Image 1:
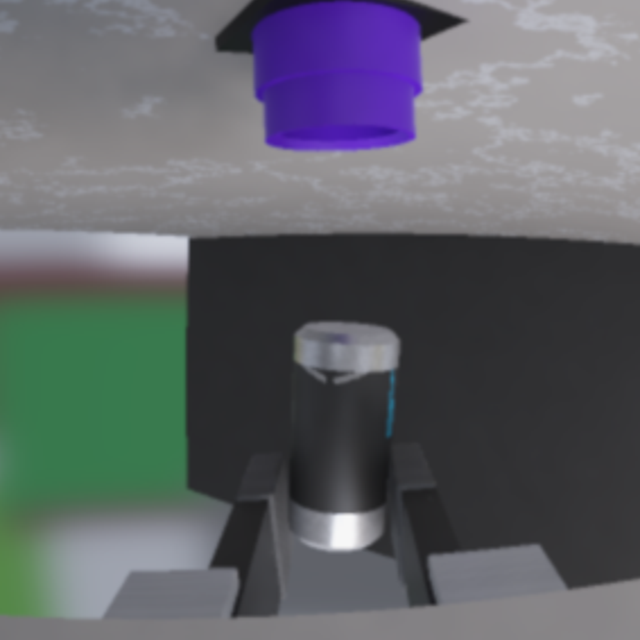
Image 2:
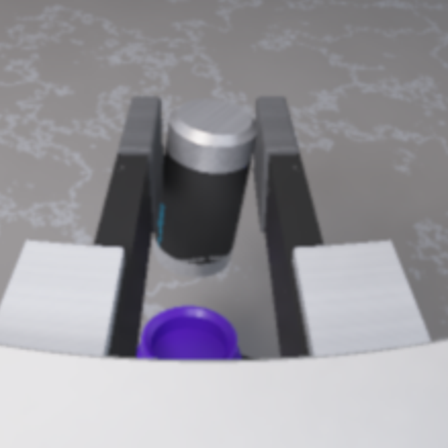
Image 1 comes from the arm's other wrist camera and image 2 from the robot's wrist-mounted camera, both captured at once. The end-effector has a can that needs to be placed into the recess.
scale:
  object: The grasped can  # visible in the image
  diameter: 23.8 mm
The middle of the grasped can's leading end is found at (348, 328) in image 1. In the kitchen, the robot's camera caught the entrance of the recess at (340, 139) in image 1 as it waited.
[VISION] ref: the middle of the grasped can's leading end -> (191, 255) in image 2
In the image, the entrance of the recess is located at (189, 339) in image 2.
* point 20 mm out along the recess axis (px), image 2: (190, 303)
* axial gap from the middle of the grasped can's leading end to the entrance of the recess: 42.9 mm
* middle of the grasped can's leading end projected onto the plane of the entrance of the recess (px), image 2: (188, 339)
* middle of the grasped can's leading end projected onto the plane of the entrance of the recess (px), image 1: (341, 139)
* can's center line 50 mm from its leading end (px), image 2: (214, 118)
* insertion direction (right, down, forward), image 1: [-0.04, -0.97, -0.25]
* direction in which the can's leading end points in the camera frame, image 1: [0.06, -0.96, -0.26]
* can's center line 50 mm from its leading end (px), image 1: (335, 530)

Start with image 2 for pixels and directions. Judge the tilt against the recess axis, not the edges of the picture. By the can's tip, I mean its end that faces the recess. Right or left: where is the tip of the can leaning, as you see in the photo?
left

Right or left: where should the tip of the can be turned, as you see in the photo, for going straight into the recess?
right

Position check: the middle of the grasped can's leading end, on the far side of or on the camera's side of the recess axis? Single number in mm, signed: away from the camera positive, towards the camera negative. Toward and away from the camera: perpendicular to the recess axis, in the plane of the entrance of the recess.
0.1
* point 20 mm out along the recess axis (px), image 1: (343, 226)

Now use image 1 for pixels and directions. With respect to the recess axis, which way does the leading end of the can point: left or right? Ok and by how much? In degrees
right, 5°

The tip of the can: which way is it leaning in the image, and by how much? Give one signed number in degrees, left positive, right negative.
-5°
